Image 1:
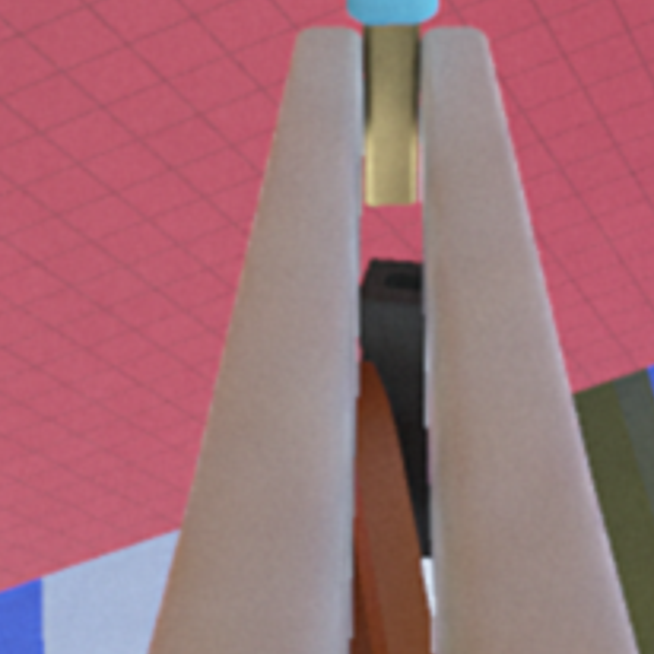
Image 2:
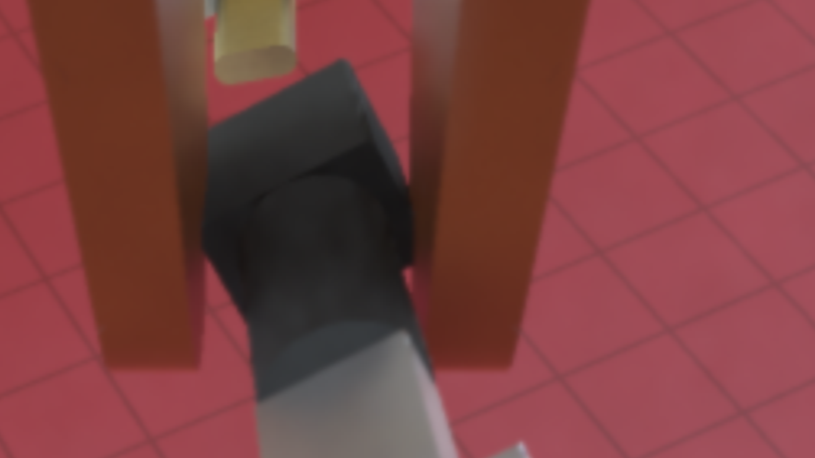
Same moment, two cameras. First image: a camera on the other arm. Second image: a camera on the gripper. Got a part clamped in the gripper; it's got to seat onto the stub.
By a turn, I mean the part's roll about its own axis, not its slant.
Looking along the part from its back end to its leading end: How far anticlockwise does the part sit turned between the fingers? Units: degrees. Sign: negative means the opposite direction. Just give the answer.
27
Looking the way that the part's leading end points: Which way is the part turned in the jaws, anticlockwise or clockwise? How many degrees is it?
Anticlockwise, 27°
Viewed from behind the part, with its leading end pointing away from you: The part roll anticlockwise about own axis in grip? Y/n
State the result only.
Yes
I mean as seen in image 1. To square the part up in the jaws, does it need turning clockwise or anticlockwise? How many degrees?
Anticlockwise, 27°
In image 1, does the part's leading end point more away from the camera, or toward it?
Toward
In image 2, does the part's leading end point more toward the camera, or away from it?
Away
